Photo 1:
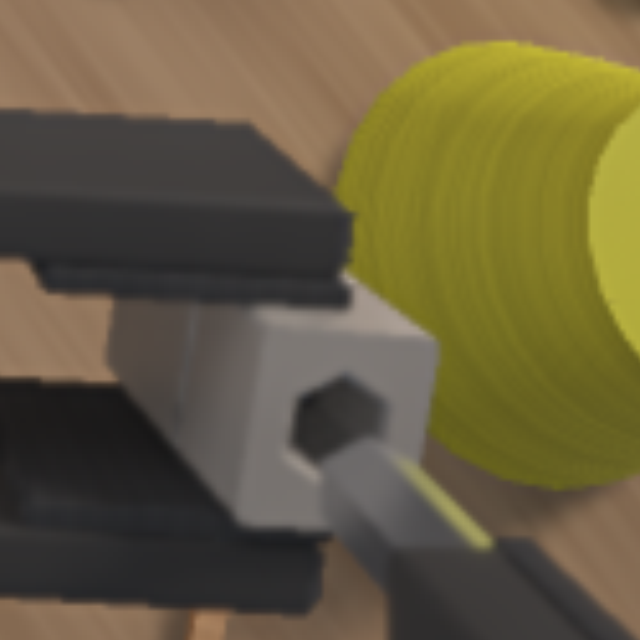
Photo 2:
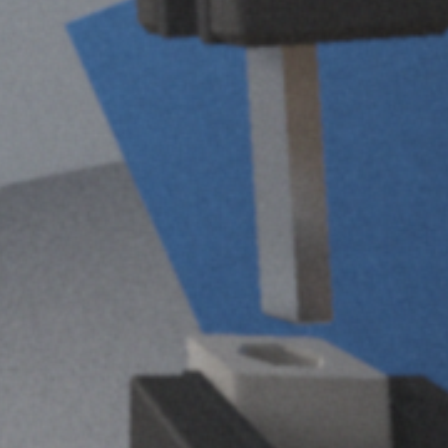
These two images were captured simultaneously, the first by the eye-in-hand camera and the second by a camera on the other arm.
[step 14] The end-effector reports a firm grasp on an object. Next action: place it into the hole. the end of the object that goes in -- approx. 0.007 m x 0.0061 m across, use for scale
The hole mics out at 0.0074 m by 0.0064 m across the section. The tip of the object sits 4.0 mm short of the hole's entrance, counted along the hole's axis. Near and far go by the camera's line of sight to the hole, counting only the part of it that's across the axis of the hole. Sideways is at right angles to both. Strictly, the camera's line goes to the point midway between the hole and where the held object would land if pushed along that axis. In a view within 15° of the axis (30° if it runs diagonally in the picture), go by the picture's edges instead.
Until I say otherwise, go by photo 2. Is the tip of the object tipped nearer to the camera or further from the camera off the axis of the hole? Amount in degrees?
9 degrees further
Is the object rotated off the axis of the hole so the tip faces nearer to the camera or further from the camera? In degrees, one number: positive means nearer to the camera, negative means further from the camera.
-9
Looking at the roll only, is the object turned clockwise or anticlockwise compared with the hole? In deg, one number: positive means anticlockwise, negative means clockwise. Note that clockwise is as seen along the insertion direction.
7
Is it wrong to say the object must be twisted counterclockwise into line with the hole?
Yes
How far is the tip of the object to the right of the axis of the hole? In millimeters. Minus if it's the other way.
1.7
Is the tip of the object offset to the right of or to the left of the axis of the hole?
Right
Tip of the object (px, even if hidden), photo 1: (364, 486)
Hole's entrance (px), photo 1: (337, 430)
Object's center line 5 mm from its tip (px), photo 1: (396, 522)
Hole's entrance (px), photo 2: (280, 354)
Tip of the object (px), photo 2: (296, 313)
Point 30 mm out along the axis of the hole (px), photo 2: (261, 50)
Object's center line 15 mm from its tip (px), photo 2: (287, 162)
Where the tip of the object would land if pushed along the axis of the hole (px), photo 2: (299, 355)
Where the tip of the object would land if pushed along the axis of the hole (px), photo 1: (332, 456)
